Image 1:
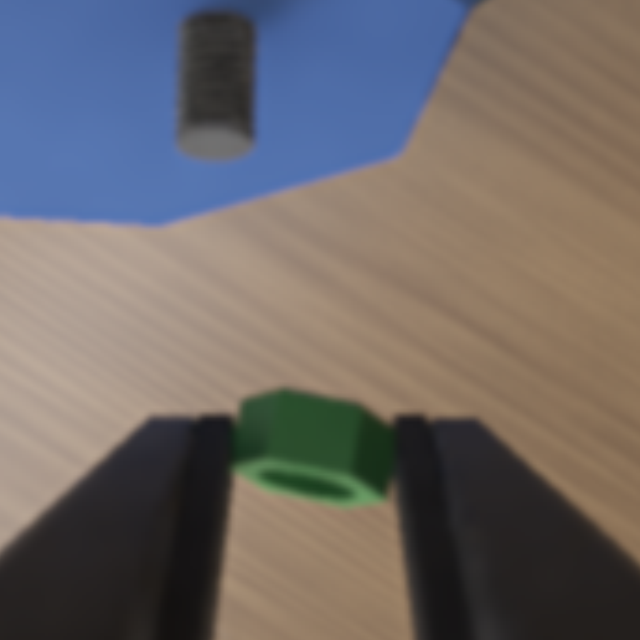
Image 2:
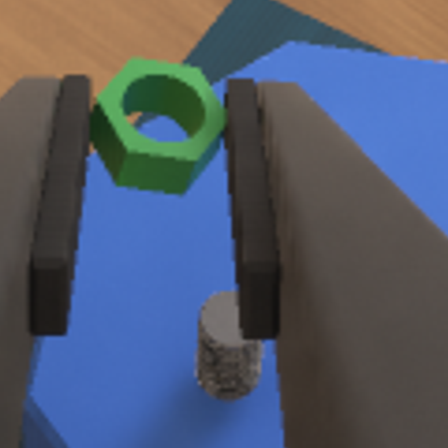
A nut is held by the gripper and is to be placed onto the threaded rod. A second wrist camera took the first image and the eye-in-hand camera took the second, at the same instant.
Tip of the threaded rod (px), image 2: x=232, y=317
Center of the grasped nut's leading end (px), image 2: x=151, y=145

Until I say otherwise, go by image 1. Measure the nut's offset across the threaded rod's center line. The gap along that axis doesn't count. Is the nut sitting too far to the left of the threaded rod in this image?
No

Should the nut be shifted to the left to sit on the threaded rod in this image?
Yes
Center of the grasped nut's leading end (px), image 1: x=320, y=411
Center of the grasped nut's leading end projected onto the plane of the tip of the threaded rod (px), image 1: x=319, y=177
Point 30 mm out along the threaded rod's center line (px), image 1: x=205, y=581

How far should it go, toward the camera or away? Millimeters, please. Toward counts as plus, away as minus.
+5.3 mm
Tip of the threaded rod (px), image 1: x=214, y=146
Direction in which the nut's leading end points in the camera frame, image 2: [-0.22, 0.68, 0.70]
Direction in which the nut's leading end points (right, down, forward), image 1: [0.21, -0.89, 0.41]

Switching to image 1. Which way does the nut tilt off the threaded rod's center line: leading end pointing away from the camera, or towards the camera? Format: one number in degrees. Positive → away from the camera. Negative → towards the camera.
-1
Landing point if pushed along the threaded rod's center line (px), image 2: x=149, y=262

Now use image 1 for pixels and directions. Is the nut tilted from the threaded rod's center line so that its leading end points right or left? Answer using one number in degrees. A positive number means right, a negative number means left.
11

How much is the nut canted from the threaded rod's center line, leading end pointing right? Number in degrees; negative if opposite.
11
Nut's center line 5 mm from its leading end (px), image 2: x=163, y=108
